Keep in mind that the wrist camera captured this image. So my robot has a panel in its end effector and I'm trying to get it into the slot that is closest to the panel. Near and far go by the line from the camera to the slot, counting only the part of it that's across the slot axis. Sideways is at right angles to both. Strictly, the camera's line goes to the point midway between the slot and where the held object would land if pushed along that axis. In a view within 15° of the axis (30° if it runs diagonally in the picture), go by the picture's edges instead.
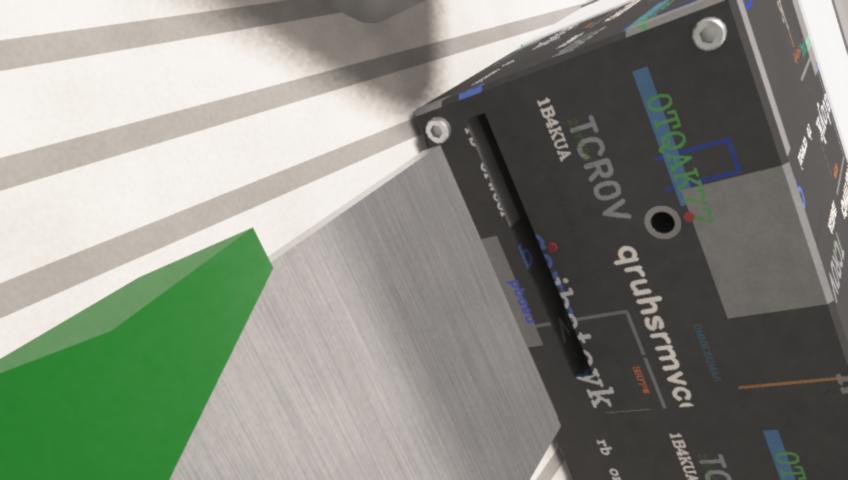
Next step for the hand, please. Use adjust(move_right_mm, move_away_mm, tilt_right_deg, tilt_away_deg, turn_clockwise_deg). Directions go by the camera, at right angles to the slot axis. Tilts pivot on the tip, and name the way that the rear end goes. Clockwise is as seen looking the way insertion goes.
adjust(0.2, 0.4, 0, 0, 0)
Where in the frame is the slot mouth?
(531, 252)
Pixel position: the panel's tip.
(494, 293)
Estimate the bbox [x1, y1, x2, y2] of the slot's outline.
[464, 112, 593, 377]
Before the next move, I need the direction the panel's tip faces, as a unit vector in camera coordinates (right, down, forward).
[0.48, -0.41, 0.78]
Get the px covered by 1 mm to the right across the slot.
4.6
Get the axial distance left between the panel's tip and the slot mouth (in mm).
20.2
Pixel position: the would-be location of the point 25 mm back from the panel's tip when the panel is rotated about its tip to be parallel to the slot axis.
(437, 359)
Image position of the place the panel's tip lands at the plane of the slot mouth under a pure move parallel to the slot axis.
(531, 250)
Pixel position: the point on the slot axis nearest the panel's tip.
(494, 294)
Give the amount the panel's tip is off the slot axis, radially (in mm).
0.4
